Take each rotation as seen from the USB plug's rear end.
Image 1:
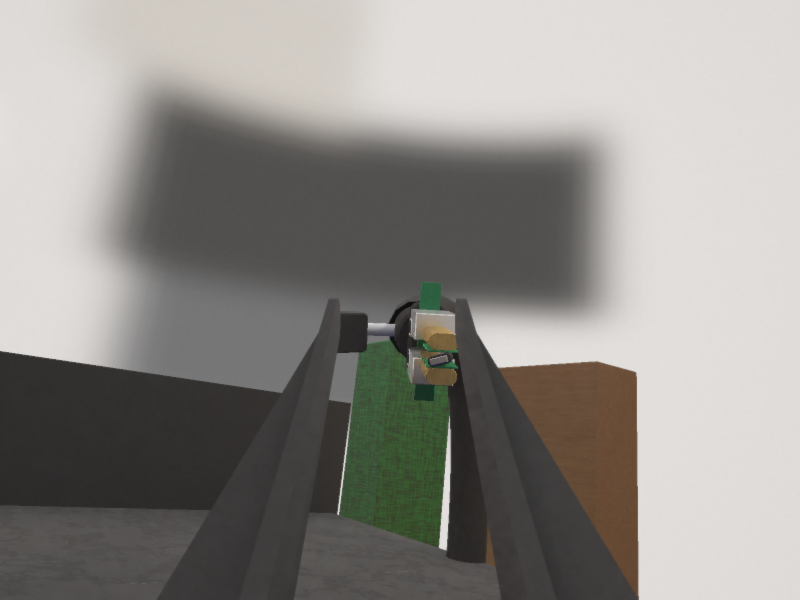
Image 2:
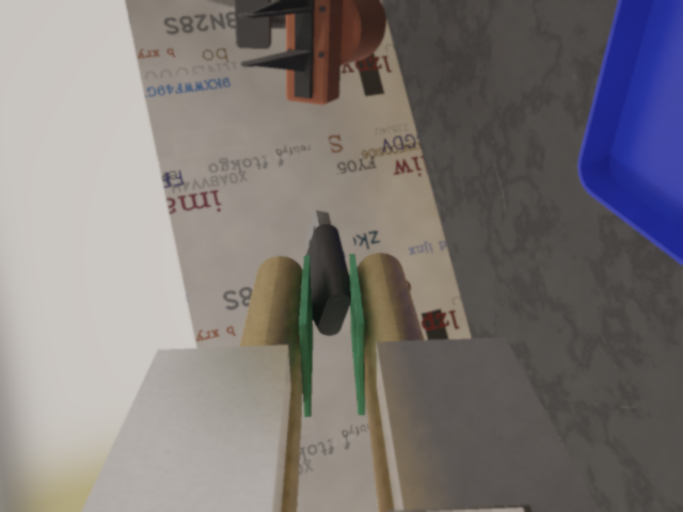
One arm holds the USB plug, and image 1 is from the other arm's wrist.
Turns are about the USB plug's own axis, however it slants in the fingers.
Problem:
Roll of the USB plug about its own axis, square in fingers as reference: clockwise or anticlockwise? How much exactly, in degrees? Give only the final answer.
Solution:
18° clockwise
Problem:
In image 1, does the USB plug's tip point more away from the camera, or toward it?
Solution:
toward
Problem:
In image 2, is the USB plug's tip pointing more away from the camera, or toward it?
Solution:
away
